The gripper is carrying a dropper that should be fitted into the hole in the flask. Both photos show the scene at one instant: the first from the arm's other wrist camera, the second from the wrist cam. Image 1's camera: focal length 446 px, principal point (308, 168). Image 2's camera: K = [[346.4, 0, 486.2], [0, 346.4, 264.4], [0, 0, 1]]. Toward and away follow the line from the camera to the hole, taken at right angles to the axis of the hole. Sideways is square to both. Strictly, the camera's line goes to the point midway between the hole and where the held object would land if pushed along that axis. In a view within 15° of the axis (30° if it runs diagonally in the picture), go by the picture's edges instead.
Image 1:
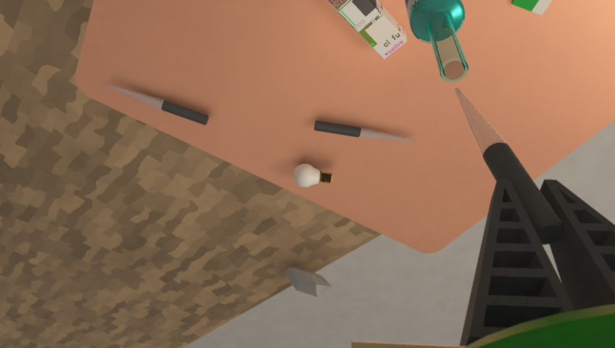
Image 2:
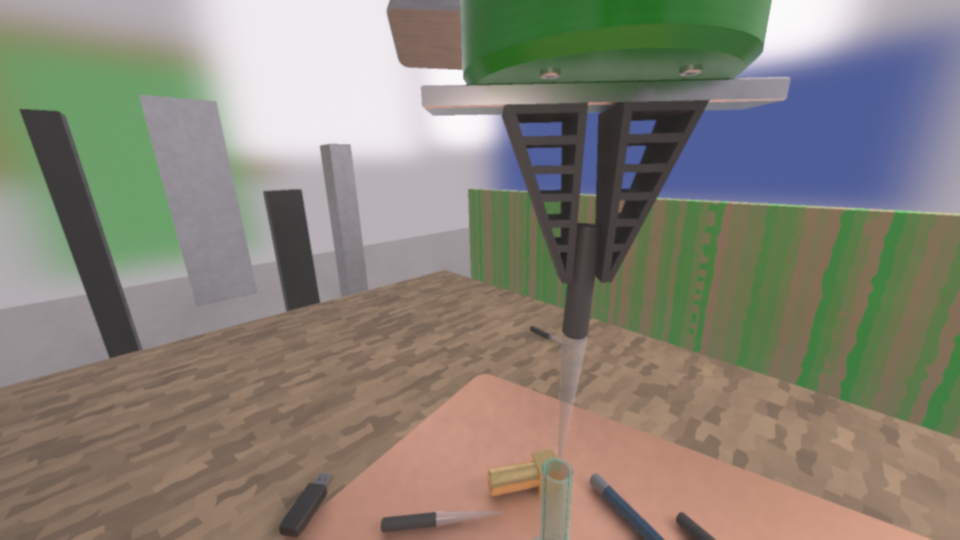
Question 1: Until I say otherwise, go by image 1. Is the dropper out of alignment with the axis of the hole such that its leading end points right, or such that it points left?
Left
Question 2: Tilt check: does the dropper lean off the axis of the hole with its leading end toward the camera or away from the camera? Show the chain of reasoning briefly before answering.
If it were straight, the dropper would be seen about 34° from end-on
It's seen about 31° from end-on
Its back end leans 34 - 31 = 3° toward the camera, so its leading end points away from the camera
=> Away
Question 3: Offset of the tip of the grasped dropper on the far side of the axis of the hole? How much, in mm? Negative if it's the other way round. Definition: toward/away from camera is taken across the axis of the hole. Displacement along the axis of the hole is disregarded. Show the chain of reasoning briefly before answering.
Image 1: leading end at (456, 89), hole at (454, 70)
Image 2: leading end at (560, 456), hole at (557, 470)
Let g be the gap along the axis, d the offset away from image 1's camera, and s the offset to the right in image 1
s ≈ -1.4 mm
In image 1 it looks 8.2 mm out along the axis: 0.52 g + 0.85 d + 0.01 s = 8.2
In image 2 it looks 4.8 mm out along the axis: 0.69 g - 0.58 d + 0.42 s = 4.8
Solving: g = 10.5 mm, d = 3.2 mm
=> 3.2
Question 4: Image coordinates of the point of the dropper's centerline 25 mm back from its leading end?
(474, 117)
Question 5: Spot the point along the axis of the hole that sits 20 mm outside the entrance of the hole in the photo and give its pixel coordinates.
(462, 94)
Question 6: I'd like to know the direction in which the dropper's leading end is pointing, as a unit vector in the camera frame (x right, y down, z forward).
[0.00, -0.58, 0.82]
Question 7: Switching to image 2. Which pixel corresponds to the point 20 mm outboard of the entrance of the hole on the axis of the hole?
(559, 428)
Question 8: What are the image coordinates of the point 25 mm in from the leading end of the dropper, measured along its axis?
(567, 396)
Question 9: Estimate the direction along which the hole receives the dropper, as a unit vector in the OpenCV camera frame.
[0.02, 0.96, 0.28]
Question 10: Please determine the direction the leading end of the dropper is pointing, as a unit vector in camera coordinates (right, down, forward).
[-0.07, 0.98, 0.18]
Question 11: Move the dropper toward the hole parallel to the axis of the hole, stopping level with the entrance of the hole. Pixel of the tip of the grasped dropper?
(558, 477)
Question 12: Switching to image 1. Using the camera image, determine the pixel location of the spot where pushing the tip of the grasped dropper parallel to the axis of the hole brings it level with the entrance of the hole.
(452, 77)
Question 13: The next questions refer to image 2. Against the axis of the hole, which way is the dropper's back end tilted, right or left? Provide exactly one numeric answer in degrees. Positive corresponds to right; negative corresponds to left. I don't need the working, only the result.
3
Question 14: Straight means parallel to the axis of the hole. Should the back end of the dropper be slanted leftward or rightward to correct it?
It should be slanted leftward.
